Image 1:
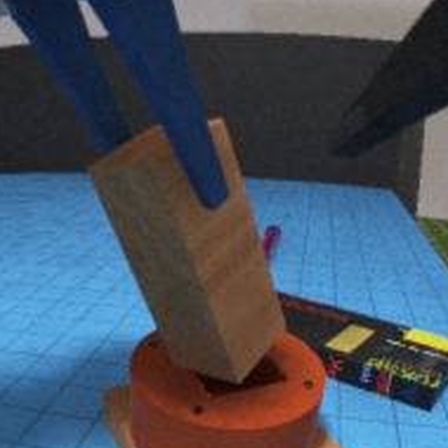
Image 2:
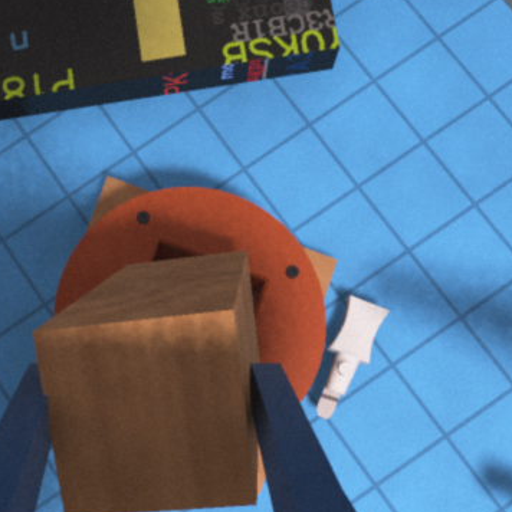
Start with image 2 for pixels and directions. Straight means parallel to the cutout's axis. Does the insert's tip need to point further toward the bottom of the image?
Yes
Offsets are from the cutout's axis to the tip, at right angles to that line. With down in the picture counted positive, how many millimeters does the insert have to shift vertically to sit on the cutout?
-3 mm
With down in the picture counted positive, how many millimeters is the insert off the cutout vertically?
3 mm
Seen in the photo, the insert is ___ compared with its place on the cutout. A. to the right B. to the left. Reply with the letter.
B
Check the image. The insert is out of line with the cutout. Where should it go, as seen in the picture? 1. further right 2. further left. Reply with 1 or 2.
1
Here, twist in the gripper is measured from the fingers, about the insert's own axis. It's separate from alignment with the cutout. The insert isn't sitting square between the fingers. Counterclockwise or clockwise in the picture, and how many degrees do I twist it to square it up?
Clockwise, 8°
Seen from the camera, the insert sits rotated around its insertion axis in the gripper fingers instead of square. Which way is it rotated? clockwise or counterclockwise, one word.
counterclockwise
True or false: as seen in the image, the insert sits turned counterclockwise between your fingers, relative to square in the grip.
True
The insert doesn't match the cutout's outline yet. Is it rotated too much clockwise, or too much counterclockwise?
It's rotated too much counterclockwise.
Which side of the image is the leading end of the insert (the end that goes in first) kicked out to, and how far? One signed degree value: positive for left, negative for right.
-11°
